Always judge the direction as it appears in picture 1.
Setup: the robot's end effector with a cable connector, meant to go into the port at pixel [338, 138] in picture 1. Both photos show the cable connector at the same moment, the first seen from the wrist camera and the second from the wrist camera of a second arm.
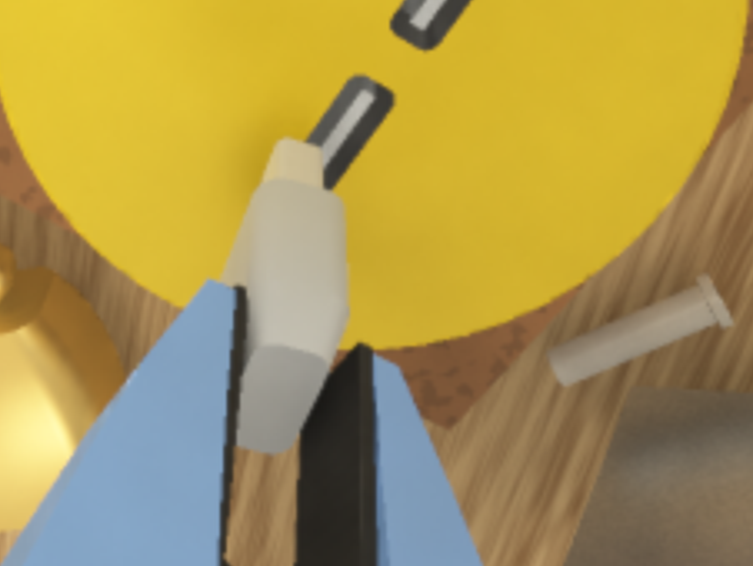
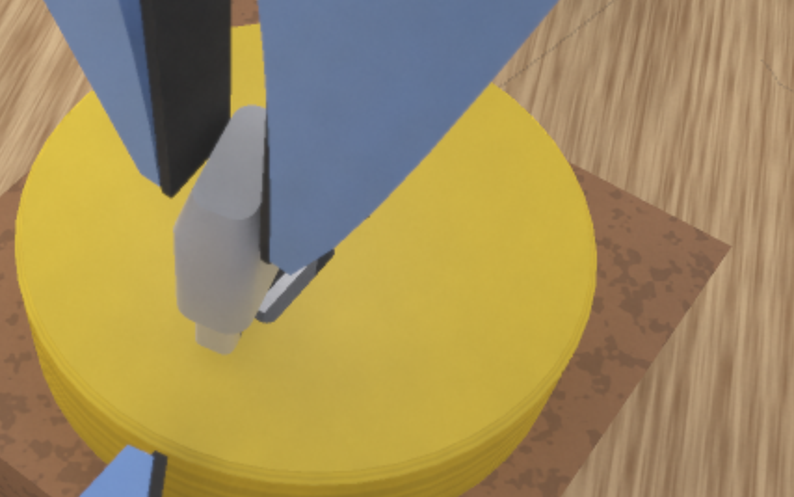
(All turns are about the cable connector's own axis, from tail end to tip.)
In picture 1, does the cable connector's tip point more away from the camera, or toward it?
Away
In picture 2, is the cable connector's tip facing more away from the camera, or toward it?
Away
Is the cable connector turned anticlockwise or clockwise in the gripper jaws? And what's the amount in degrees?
13.1° anticlockwise
